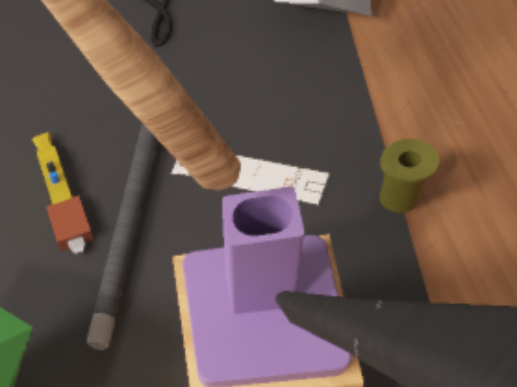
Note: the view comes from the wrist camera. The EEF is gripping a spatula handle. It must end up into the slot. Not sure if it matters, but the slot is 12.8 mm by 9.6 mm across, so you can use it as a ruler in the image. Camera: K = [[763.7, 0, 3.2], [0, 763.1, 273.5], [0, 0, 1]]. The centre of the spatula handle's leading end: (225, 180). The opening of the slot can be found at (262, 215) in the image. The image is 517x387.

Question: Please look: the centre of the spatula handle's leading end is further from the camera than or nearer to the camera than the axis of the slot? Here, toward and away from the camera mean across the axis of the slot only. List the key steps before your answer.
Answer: Leading end at (225, 180), slot at (262, 215)
Gap along the axis ≈ 11.0 mm
Pushed straight in, it lands at (226, 204)
Its miss has a component of 12.3 px further from the camera
Scale that way ≈ 3.94 px/mm
Offset = 12.3 / 3.94 = 3.1 mm
Final answer: further
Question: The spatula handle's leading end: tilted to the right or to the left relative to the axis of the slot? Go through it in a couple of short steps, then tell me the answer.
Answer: Leading end at (225, 180)
50 mm back along its center line: (117, 52)
If it were straight, that would be at (219, 21)
The difference has a component of 103.7 px to the left
At about 6.31 px/mm, that's 103.7 / 6.31 = 16.4 mm
Its back end leans asin(16.4 / 50) = 19° that way, so its leading end points to the right
Final answer: right
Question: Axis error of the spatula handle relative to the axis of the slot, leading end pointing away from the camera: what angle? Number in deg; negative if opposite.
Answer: 3
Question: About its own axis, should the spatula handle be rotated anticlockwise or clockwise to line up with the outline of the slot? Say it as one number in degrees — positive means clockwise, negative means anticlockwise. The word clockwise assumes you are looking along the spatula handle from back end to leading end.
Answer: 4
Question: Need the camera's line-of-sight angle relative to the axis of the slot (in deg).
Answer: 27
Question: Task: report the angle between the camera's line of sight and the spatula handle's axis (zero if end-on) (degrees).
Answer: 34
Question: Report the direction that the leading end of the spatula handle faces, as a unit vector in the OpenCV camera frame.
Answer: [0.58, 0.33, 0.75]
